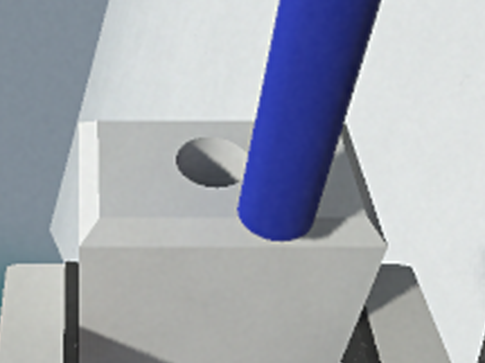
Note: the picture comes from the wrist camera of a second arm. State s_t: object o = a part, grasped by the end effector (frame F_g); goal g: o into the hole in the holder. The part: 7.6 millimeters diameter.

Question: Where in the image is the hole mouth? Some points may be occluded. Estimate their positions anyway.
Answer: (212, 161)
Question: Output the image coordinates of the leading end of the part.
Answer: (273, 220)
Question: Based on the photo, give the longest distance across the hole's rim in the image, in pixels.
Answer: 74 px
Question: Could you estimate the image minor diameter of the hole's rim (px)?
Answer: 50 px
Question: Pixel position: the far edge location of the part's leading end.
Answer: (276, 201)
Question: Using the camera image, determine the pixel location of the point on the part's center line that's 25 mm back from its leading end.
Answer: (327, 5)
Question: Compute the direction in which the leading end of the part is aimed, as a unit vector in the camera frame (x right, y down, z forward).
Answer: [0.00, 0.69, 0.72]
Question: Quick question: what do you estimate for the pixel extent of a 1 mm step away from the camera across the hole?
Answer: 6.3
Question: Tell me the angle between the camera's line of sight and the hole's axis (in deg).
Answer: 47 deg
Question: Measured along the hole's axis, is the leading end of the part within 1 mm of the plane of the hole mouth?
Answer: yes
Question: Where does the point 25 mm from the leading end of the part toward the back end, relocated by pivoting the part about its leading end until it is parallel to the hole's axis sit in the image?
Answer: (327, 5)
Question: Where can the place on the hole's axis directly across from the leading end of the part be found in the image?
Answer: (213, 159)
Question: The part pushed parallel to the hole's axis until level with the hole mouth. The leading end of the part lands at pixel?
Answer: (273, 222)
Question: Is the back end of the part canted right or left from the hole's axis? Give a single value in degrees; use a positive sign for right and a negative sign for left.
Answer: 0
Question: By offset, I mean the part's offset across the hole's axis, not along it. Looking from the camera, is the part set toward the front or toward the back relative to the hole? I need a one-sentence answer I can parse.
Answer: It is set toward the front.
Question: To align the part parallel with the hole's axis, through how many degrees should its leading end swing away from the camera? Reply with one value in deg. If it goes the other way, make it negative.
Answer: 0
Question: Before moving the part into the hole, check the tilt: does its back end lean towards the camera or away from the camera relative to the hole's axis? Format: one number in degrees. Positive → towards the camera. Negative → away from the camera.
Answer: 0
